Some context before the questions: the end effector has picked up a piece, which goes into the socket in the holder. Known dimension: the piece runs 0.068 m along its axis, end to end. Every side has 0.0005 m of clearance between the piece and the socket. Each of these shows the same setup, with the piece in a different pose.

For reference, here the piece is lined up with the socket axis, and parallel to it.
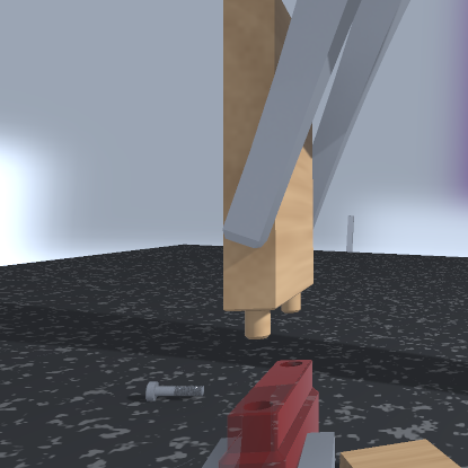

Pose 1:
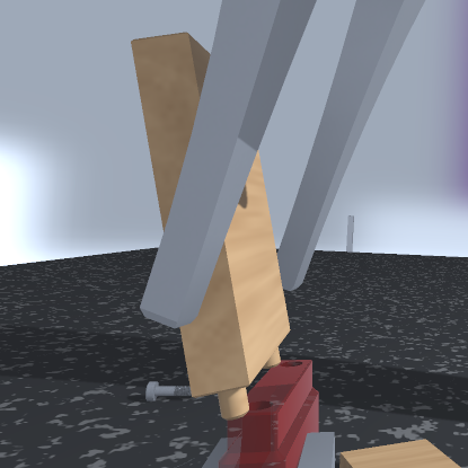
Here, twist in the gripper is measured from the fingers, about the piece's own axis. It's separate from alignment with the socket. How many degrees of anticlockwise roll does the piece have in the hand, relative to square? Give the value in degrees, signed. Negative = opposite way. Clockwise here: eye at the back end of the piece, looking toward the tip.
11.5

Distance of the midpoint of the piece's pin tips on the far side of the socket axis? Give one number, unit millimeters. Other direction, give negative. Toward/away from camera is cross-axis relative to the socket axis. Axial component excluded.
-7.4

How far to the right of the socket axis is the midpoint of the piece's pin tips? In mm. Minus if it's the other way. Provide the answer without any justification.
-4.3

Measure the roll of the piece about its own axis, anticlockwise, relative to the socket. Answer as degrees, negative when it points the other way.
2.3
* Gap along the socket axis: 1.1 mm

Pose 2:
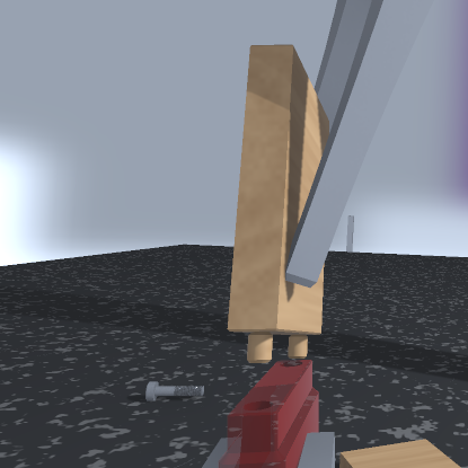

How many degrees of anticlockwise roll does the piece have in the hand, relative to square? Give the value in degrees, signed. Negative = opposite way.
-23.9

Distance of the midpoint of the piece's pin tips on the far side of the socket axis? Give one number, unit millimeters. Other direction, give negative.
3.6

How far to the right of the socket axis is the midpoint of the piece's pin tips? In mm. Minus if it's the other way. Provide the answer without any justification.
0.8

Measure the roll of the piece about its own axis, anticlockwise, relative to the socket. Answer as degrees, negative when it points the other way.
-3.0

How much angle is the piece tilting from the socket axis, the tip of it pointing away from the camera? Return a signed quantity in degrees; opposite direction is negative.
-11.0
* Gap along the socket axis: 3.8 mm

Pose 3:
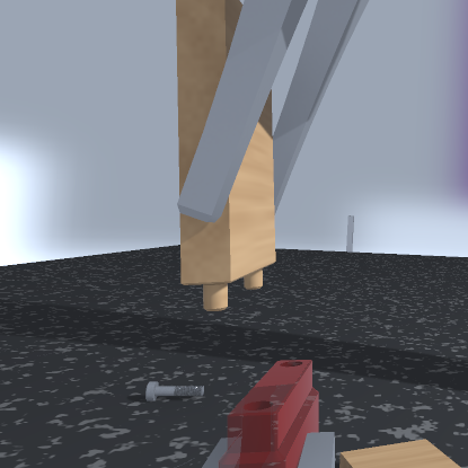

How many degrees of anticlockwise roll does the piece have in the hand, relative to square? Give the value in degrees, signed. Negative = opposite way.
0.0

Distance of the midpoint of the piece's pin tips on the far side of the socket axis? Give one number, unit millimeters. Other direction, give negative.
10.5

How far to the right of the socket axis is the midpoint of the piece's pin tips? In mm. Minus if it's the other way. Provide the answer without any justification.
-8.6

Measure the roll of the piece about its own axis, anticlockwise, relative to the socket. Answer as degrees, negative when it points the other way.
1.3

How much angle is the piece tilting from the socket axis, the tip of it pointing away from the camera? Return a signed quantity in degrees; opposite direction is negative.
1.2
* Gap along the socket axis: 17.7 mm

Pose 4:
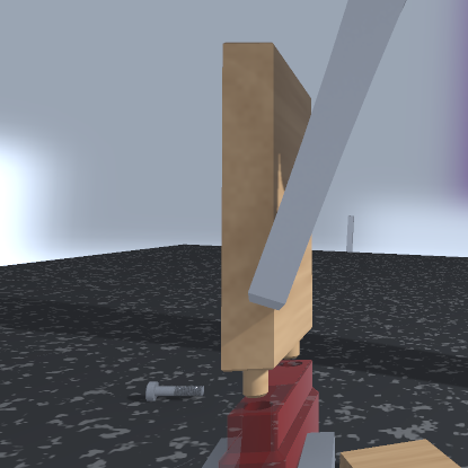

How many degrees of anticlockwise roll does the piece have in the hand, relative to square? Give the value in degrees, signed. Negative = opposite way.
-9.4

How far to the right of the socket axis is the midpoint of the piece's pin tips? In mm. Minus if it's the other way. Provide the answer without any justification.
-0.4

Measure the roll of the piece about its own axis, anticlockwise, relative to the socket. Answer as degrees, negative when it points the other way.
0.0

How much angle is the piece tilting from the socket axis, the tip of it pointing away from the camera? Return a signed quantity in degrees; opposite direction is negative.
-0.5
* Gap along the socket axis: 1.8 mm

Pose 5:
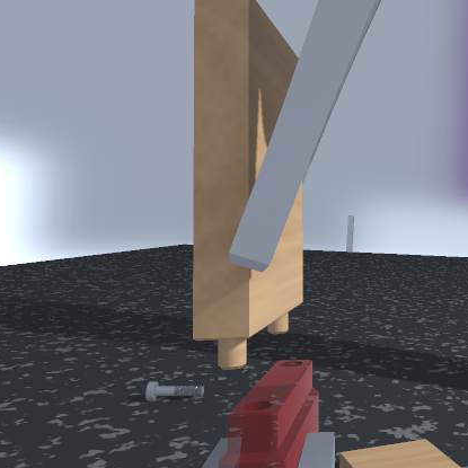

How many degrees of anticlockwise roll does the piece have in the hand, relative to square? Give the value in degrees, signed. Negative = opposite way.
-12.7

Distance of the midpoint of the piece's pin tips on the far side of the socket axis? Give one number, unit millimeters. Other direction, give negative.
-6.5

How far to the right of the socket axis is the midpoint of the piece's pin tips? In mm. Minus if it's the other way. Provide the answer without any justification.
-3.8

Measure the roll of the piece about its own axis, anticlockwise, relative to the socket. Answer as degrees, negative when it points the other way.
-1.8

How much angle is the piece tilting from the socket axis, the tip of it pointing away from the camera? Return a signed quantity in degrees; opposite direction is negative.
0.0
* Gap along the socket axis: 9.1 mm

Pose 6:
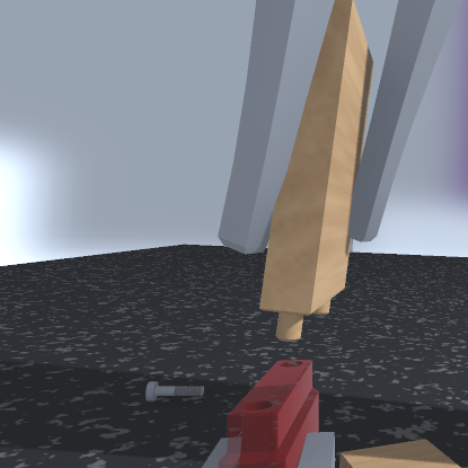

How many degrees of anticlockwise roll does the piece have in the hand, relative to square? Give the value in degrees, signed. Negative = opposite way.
23.5

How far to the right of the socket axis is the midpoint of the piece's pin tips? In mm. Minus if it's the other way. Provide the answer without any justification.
6.3

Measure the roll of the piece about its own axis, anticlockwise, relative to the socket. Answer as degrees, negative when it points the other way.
-2.3
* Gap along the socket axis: 12.2 mm

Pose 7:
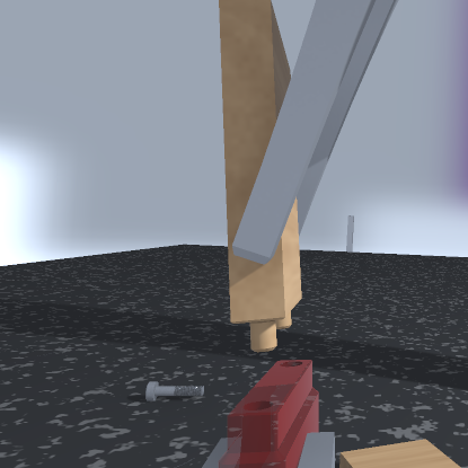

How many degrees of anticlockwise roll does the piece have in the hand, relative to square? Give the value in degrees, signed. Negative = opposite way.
0.1

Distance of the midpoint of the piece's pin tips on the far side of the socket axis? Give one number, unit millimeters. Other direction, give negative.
-2.2

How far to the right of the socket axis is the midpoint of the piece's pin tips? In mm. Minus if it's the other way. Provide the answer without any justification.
-0.5

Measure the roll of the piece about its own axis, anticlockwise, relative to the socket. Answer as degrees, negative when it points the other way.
6.1

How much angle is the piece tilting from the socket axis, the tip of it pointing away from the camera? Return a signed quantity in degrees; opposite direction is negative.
-2.9
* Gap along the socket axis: 10.1 mm
